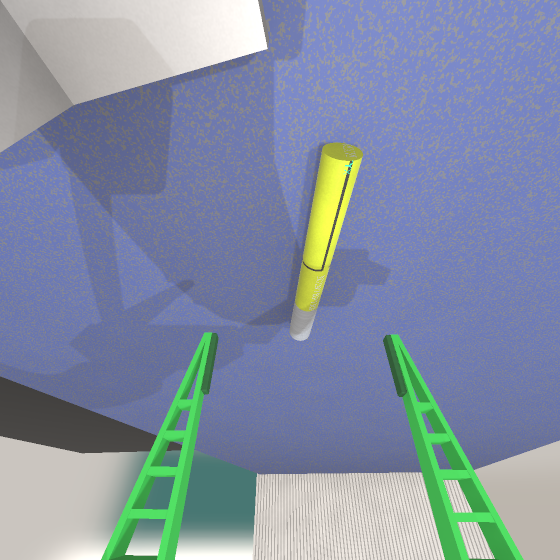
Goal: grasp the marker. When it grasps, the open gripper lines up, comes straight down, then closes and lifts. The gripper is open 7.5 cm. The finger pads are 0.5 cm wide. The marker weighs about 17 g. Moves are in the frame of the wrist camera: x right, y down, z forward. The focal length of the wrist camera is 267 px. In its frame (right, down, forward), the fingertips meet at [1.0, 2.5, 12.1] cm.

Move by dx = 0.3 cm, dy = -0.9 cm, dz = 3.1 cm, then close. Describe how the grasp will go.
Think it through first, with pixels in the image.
Open fingertips: [236, 308] and [368, 309]
Their height above the table: 2.8 cm
Way in: clear.
Between the pads: nothing. They close 1.2 cm short of it.
Answer: The fingers miss it, and close on air.

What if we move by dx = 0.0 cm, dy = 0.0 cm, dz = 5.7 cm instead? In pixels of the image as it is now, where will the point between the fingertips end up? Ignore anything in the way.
[294, 318]

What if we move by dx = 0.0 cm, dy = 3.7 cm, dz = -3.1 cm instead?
[308, 463]
